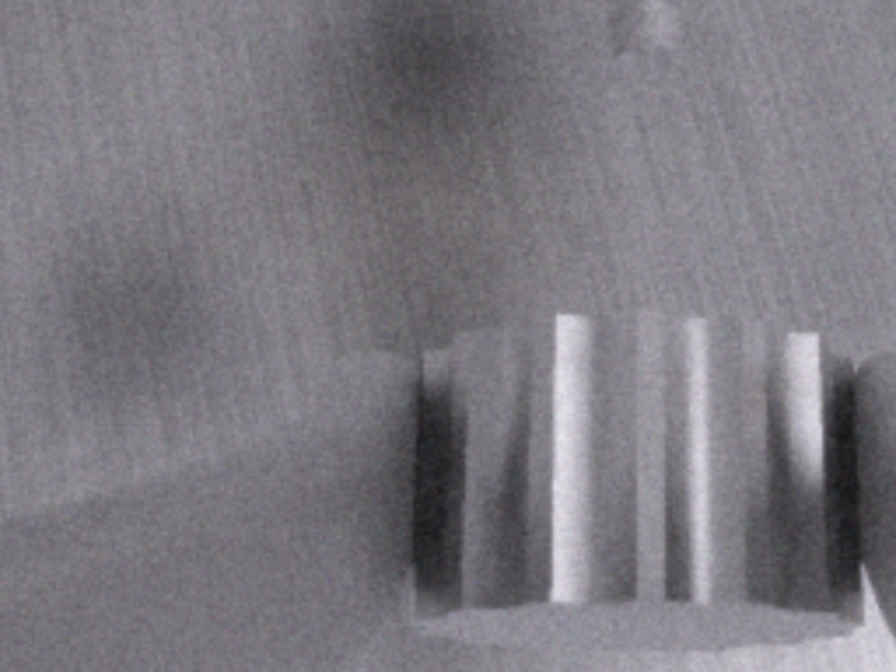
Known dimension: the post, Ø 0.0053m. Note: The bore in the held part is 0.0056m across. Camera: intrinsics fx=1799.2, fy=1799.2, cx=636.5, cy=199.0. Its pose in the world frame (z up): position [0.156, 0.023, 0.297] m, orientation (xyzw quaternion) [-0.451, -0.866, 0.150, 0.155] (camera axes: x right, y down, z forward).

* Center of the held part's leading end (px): (636, 370)
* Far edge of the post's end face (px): (647, 76)
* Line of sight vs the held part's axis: 76 degrees
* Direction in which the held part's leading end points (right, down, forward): [0.00, -0.94, 0.34]
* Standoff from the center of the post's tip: 23.6 mm
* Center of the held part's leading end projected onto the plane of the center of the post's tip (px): (611, 70)
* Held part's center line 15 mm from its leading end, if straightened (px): (654, 581)

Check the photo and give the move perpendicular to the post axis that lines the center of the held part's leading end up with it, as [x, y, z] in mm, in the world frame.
[-1.5, 2.0, 1.4]

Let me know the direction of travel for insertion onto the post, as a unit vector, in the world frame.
[-0.78, -0.62, 0.06]

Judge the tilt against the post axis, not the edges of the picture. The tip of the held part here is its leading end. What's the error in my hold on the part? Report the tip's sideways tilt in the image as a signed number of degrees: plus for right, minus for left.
5°

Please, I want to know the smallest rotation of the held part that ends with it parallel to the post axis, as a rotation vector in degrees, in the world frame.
[1, 0, 5]
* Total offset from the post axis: 2.9 mm
